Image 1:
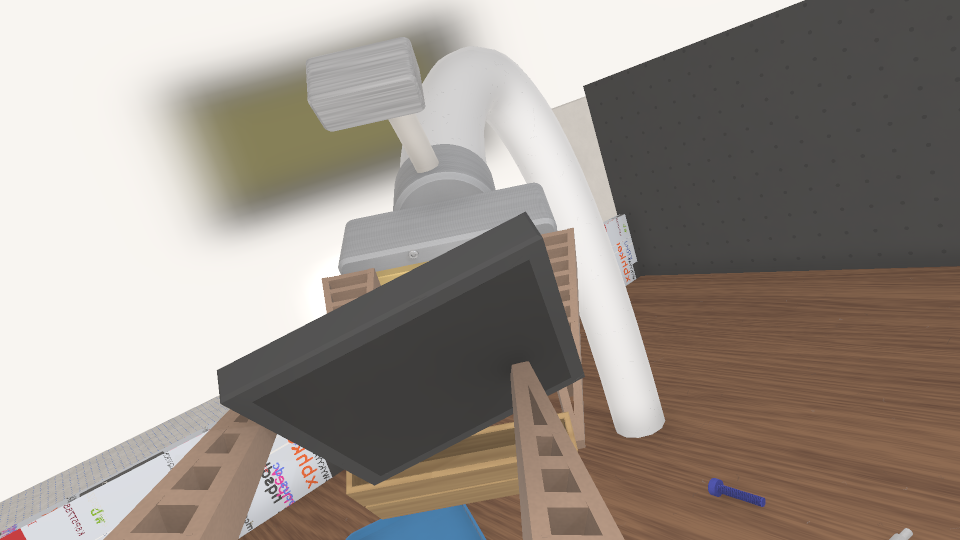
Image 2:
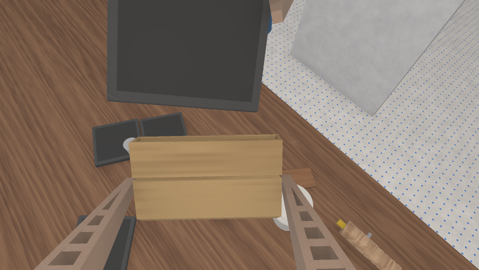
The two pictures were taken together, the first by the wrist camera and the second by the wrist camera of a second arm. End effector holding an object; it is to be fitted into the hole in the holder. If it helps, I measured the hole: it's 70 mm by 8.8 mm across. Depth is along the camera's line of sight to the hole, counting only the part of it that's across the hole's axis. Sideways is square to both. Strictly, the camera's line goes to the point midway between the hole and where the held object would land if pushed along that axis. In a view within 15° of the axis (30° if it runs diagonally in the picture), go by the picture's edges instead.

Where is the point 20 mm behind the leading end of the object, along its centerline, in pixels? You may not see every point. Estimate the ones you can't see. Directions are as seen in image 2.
(190, 63)

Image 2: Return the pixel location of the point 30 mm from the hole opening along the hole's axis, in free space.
(204, 76)

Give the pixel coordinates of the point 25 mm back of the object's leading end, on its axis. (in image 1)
(449, 389)

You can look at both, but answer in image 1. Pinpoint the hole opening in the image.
(458, 451)

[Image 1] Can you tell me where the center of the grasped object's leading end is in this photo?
(475, 420)

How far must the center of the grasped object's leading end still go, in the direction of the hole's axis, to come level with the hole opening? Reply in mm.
16.4 mm

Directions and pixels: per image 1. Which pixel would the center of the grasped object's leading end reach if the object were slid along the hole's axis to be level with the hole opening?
(483, 437)

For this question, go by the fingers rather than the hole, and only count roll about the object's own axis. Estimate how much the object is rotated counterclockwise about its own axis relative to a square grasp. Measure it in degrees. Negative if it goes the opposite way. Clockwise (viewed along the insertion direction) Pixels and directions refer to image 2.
23

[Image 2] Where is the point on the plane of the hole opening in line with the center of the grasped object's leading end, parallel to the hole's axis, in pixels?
(189, 139)

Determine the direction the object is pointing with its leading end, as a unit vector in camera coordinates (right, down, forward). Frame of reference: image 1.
[0.27, 0.53, 0.80]

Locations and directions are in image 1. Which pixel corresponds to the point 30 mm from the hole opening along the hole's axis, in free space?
(439, 419)

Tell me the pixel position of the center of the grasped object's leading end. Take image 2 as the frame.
(187, 106)

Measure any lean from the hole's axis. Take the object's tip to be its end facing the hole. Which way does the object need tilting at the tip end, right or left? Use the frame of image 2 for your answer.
Right

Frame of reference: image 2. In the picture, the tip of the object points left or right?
left

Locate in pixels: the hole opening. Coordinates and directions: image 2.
(206, 138)

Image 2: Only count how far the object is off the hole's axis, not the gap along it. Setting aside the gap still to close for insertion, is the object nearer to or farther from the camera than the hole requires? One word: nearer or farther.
nearer

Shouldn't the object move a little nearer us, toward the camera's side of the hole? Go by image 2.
No

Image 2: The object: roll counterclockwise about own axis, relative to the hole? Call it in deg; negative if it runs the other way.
14

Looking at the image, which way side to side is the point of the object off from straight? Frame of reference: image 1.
Right
